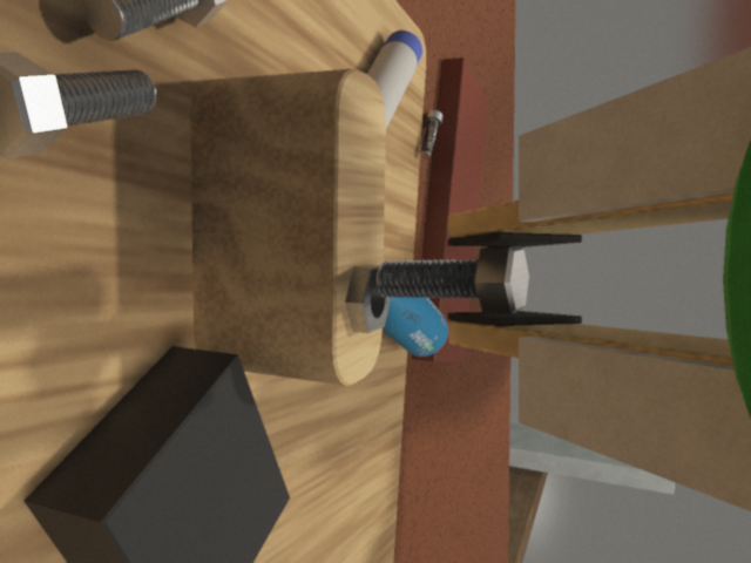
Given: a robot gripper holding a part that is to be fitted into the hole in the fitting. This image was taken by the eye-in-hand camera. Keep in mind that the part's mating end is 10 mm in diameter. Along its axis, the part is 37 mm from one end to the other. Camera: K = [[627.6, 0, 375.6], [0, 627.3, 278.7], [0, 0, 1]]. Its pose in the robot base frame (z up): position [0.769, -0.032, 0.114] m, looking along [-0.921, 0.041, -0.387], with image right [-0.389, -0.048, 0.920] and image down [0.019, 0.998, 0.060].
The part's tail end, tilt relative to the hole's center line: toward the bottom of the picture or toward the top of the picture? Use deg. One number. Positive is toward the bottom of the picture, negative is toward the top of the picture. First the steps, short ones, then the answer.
Tip at (384, 279)
30 mm back along its center line: (493, 279)
If it were straight, that would be at (496, 286)
The difference has a component of 6.7 px toward the top of the picture
At about 4.06 px/mm, that's 6.7 / 4.06 = 1.7 mm
Its tail end leans asin(1.7 / 30) = 3° that way, so its tip points toward the bottom of the picture
Final answer: -3
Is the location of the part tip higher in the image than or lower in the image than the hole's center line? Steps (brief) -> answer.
Tip at (384, 279), hole at (378, 298)
Gap along the axis ≈ 1.6 mm
Pushed straight in, it lands at (379, 278)
Its miss has a component of 20.1 px toward the top of the picture
Scale that way ≈ 3.73 px/mm
Offset = 20.1 / 3.73 = 5.4 mm
Final answer: higher
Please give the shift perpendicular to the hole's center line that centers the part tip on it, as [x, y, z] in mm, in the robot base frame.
[-0.2, 5.4, 0.0]
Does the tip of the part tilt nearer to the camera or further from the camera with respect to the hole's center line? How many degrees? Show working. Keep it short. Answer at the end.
Tip at (384, 279)
30 mm back along its center line: (493, 279)
If it were straight, that would be at (496, 286)
The difference has a component of 3.0 px nearer to the camera
At about 0.87 px/mm, that's 3.0 / 0.87 = 3.4 mm
Its tail end leans asin(3.4 / 30) = 7° that way, so its tip points further from the camera
Final answer: 7° further
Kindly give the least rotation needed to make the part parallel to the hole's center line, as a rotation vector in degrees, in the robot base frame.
[-4, -6, 0]
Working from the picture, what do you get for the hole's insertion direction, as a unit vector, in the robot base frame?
[0.00, 0.00, -1.00]
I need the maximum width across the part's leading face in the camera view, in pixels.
36
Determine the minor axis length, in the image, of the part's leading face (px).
17
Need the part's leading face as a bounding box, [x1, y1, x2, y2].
[375, 261, 393, 297]
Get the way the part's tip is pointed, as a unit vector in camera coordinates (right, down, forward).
[-0.87, 0.00, 0.49]
